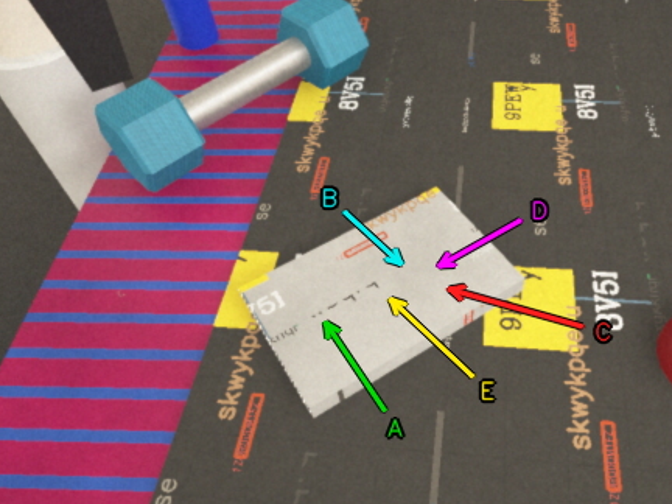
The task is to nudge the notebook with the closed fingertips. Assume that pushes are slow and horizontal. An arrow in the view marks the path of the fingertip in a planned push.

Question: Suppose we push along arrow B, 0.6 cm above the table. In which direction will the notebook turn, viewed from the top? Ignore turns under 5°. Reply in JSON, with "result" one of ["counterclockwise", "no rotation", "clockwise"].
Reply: {"result": "clockwise"}
